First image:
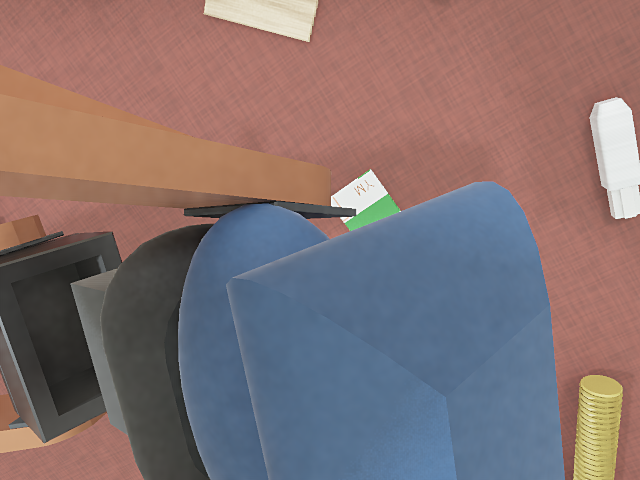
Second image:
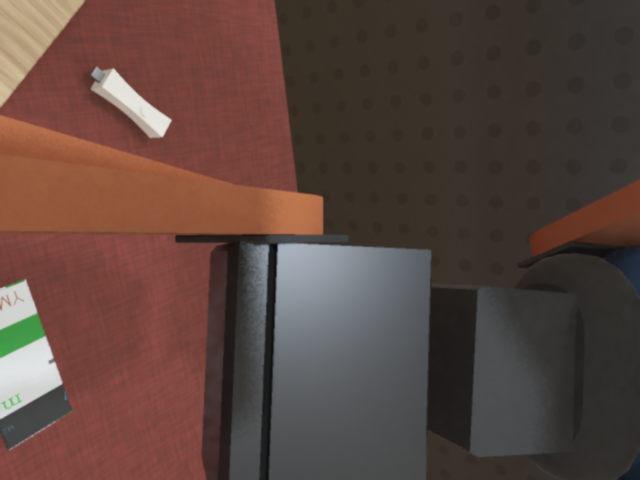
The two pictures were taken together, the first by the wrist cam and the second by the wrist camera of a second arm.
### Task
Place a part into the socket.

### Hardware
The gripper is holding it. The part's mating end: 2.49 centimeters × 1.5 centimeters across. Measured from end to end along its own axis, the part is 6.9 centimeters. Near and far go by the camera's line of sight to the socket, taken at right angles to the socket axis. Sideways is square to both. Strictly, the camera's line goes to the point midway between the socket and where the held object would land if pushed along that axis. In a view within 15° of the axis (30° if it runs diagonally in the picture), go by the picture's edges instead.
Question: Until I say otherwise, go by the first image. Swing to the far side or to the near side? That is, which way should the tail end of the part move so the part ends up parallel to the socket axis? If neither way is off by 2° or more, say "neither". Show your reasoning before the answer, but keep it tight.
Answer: If it were straight, the part would be seen about 23° from end-on
It's seen about 27° from end-on
Its tail end leans 27 - 23 = 4° to the far side, so its leading end points to the near side
Answer: near side
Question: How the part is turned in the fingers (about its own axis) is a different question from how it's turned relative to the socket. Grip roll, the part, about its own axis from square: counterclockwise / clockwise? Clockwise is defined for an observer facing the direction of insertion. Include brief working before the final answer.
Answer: Across its leading end, its midline runs from [113, 271] to [146, 397]
Square in the fingers, that would run from [132, 268] to [128, 404]
So it's rolled about 16° counterclockwise
Answer: counterclockwise
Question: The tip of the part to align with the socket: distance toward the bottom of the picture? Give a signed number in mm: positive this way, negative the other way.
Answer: 2.5
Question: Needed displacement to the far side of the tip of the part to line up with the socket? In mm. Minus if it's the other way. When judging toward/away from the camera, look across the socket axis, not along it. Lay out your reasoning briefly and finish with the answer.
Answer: The first image: leading end at [130, 336], socket at [80, 333]
The second image: leading end at [446, 362], socket at [391, 363]
Let g be the gap along the axis, d the offset away from the first image's camera, and s the offset downward in the first image
s ≈ -2.5 mm
In the first image it looks 7.5 mm out along the axis: 0.32 g + 0.95 d + 0.03 s = 7.5
In the second image it looks 8.7 mm out along the axis: 0.91 g - 0.35 d + 0.23 s = 8.7
Solving: g = 11.7 mm, d = 4.0 mm
Answer: -4.0
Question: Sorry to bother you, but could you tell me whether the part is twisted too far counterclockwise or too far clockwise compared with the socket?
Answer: Clockwise
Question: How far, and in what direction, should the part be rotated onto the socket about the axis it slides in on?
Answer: 2 degrees counterclockwise
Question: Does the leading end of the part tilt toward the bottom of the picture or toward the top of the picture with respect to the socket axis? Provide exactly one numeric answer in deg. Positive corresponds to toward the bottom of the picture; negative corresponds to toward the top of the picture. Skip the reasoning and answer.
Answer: 0
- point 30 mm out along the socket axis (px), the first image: [146, 360]
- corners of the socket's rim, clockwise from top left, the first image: [10, 283], [100, 254], [140, 376], [58, 416]
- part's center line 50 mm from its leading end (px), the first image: [341, 411]
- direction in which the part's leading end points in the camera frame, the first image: [-0.70, -0.03, 0.71]
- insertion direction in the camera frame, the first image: [-0.66, 0.01, 0.75]
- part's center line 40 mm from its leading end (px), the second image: [628, 366]
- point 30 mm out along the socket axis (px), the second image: [560, 358]
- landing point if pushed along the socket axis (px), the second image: [378, 363]
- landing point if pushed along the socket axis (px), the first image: [106, 328]
